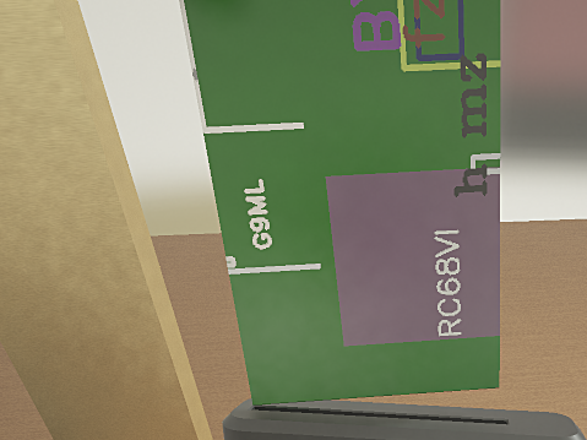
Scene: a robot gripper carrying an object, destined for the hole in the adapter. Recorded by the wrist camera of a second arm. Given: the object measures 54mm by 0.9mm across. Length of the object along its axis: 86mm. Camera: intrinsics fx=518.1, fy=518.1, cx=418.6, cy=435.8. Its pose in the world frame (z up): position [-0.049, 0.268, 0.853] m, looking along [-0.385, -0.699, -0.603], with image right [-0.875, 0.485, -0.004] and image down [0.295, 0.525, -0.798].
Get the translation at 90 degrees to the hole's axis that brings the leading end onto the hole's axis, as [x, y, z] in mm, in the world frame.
[1.0, 2.4, 0.7]

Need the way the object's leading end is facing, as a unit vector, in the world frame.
[0.08, 0.26, -0.96]

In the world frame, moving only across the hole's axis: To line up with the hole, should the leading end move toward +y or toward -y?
+y

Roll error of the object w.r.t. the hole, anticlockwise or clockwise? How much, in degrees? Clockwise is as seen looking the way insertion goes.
Anticlockwise, 8°

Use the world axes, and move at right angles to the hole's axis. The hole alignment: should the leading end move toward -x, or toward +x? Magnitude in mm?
+x, 1 mm

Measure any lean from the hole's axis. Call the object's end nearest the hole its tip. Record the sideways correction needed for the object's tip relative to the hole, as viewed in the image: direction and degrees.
Left, 5°

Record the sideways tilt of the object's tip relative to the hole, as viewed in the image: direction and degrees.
Right, 5°

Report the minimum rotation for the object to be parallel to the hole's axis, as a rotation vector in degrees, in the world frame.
[-3, -4, -1]

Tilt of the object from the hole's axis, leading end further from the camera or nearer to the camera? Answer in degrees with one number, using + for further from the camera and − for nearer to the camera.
-1

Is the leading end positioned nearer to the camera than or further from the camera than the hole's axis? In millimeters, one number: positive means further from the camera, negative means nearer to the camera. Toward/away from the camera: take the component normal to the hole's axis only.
3

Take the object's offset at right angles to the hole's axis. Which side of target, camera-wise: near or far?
Far.

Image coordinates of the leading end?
(377, 396)

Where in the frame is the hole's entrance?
(377, 414)

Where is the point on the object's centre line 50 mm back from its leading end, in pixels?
(354, 136)

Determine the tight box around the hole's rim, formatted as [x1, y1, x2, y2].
[249, 405, 507, 423]

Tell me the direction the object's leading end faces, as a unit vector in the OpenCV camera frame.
[0.05, 0.93, 0.37]

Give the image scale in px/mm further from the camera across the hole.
1.6

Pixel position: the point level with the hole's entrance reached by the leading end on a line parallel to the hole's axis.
(377, 410)
